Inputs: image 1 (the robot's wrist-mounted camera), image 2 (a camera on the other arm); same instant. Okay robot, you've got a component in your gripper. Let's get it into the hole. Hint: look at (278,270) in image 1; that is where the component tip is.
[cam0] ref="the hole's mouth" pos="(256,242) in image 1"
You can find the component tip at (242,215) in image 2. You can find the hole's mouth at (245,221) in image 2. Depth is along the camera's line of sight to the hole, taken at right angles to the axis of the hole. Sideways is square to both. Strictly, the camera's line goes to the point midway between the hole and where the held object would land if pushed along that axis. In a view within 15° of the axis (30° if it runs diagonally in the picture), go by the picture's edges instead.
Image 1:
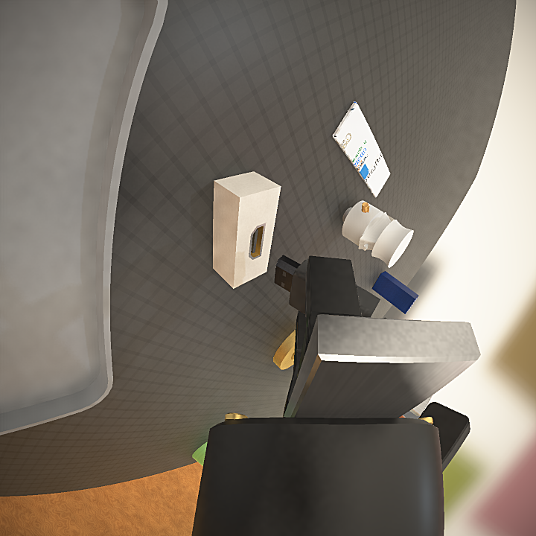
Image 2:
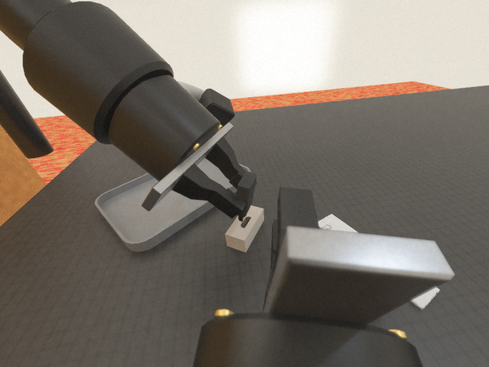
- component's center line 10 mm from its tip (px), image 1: (299,283)
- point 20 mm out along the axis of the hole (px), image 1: (292,271)
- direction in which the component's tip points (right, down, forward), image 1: [-0.79, -0.46, 0.40]
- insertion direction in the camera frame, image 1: [-0.66, -0.56, 0.50]
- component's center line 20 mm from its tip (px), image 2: (245,198)
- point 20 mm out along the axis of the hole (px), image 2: (244,205)
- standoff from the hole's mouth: 12.9 mm
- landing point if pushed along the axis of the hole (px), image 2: (243,226)
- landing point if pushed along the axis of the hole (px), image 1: (256,253)
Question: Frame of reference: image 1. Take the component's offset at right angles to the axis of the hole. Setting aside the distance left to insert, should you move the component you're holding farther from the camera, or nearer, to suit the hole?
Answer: Nearer
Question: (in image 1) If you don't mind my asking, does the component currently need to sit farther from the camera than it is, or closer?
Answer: closer
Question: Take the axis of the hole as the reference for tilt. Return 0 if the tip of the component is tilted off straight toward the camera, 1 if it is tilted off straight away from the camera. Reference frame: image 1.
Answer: 0
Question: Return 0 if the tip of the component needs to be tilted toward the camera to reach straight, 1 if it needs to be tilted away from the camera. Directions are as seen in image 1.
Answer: 1
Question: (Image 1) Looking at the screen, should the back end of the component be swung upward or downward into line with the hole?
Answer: downward
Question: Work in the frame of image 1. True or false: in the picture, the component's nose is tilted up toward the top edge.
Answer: False
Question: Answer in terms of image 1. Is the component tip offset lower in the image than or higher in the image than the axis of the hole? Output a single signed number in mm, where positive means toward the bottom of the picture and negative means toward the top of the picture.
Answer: 3.2
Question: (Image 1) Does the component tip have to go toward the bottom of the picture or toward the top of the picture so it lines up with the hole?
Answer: up
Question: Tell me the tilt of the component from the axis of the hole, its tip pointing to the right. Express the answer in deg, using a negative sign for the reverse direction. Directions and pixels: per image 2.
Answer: -10.0
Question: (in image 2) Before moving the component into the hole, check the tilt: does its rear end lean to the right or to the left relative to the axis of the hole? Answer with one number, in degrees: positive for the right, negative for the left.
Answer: 10.0
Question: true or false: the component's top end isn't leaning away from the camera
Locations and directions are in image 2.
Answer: true
